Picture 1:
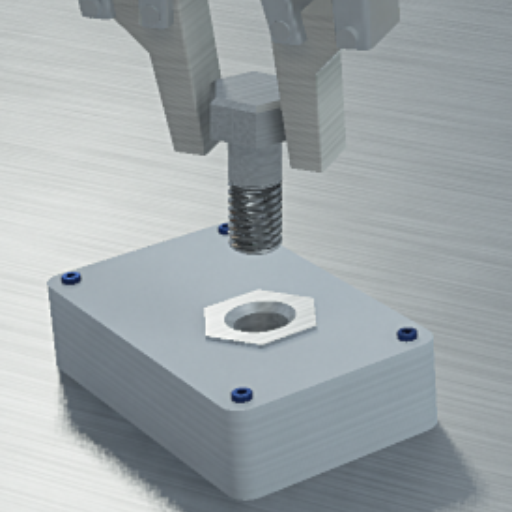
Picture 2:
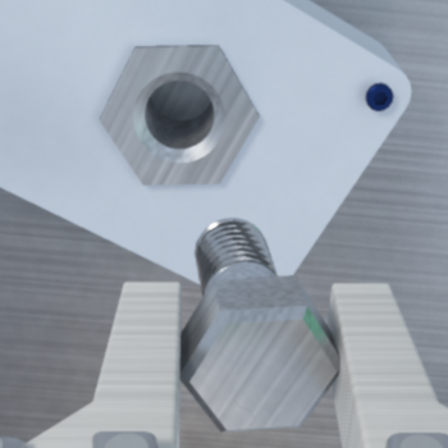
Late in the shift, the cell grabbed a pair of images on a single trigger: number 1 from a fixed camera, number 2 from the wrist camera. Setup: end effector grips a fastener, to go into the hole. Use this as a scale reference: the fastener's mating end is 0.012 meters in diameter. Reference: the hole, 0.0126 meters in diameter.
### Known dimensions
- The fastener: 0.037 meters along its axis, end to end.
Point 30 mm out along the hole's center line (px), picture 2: (175, 180)
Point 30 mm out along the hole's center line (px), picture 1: (250, 194)
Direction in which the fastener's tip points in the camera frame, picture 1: [-0.06, 0.92, 0.38]
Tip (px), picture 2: (230, 249)
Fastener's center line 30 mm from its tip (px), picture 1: (255, 116)
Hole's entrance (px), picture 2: (179, 118)
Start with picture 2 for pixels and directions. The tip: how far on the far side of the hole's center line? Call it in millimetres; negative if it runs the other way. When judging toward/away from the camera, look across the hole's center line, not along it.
14
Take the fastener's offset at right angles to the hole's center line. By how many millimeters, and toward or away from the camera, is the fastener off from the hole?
14 mm away from the camera.
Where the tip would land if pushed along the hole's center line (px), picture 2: (226, 191)
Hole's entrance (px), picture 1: (260, 316)
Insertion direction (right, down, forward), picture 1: [0.02, 0.94, 0.35]
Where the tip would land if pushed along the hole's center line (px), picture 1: (263, 348)
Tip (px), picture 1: (255, 243)
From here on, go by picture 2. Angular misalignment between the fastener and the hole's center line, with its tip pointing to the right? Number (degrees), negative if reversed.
-5
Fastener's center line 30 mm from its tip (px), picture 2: (256, 348)
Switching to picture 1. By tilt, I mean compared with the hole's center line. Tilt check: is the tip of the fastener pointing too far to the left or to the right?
left
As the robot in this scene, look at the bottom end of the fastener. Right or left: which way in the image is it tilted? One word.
left
